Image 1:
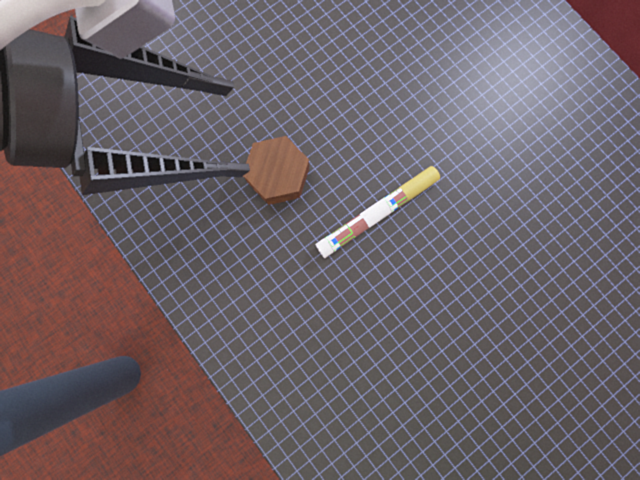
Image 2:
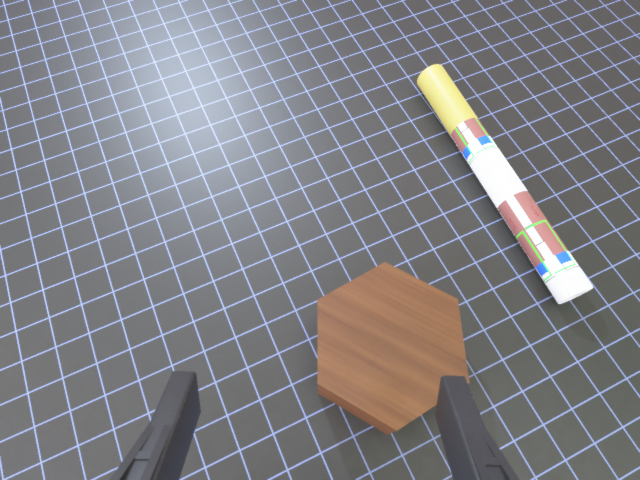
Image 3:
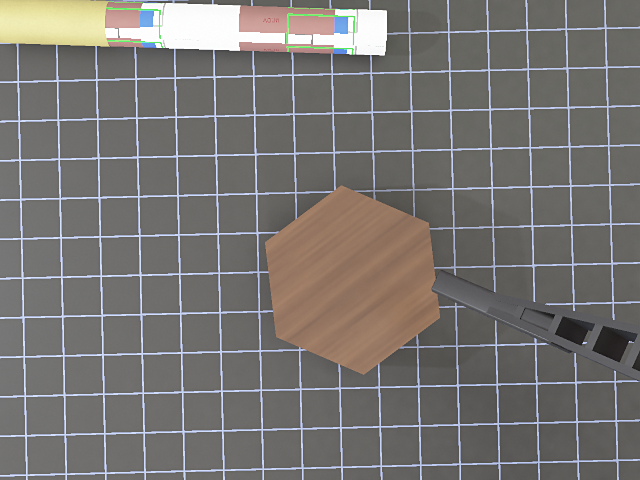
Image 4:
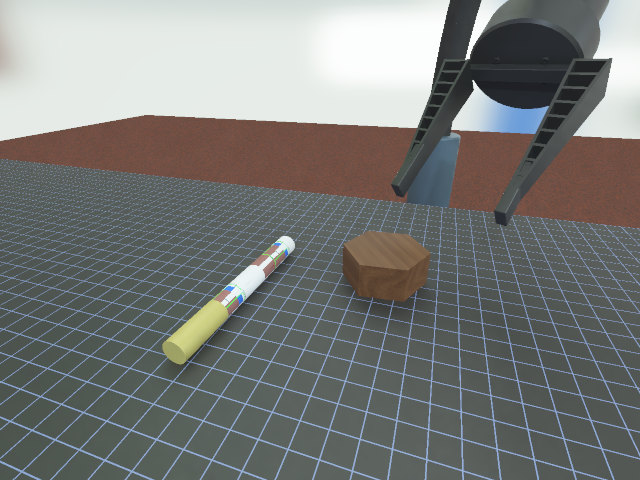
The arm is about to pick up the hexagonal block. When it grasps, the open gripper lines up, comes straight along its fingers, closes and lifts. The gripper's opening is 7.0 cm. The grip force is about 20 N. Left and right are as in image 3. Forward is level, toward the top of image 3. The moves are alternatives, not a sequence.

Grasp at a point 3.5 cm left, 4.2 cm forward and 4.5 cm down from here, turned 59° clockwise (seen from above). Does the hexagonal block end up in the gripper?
No.

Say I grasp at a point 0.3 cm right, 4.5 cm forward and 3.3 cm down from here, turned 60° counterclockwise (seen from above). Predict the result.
It slips out as the fingers close.

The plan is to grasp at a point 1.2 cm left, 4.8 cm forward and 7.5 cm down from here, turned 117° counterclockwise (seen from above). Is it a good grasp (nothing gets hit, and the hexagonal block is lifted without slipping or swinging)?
No

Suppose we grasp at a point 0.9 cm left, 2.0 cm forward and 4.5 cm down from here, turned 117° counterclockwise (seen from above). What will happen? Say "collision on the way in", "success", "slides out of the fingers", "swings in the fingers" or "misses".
success

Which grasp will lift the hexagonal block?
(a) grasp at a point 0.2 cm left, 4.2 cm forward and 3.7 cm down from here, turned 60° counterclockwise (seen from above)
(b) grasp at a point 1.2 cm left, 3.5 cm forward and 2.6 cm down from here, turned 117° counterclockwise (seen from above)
(a)

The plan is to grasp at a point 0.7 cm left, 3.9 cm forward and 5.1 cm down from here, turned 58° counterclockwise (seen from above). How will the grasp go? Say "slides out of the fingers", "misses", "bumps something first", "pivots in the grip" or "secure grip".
secure grip

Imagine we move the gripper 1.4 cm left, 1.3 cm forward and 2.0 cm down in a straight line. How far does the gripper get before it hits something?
All the way

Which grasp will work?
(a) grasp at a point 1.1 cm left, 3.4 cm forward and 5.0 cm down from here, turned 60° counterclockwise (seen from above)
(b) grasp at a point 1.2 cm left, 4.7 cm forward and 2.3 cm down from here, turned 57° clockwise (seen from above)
(a)

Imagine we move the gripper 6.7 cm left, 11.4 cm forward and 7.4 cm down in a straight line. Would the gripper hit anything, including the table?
Yes

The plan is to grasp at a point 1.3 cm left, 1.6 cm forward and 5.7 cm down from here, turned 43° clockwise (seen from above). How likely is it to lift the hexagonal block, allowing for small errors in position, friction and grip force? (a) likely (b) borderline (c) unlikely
b
